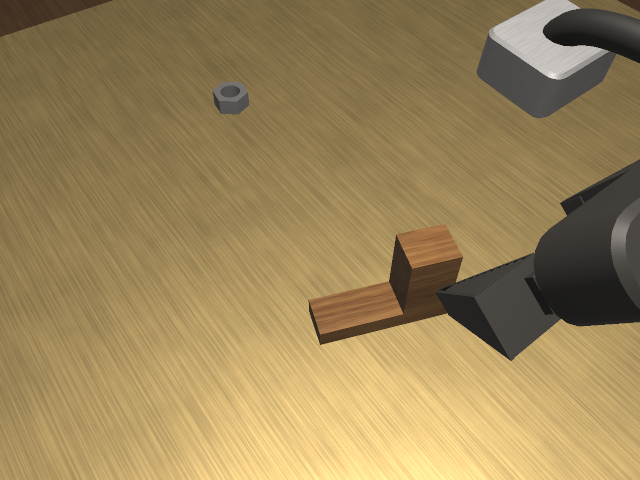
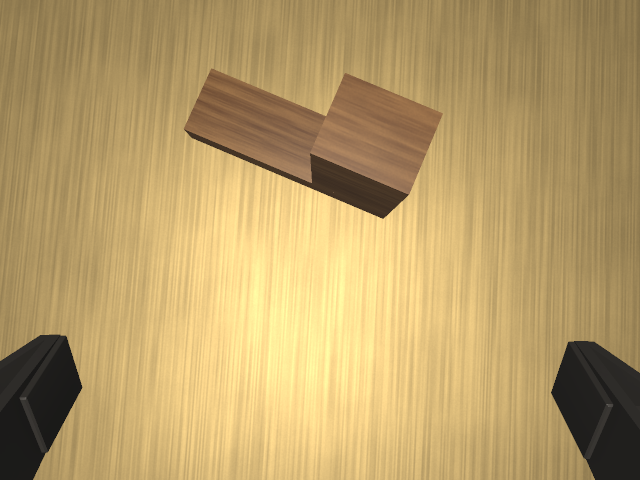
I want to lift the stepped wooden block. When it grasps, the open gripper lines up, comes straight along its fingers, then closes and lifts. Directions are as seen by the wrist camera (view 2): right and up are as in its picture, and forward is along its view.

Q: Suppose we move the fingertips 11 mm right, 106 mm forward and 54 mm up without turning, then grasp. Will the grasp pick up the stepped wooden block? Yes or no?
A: Yes

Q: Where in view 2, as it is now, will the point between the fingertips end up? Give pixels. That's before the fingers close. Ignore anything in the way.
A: (344, 170)

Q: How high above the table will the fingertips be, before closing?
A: 47 mm

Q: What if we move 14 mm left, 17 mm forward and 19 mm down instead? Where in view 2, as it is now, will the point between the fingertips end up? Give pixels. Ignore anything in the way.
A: (257, 426)

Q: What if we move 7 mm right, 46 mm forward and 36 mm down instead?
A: (340, 448)

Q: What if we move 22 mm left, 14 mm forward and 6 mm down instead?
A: (223, 376)

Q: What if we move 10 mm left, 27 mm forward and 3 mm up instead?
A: (276, 328)
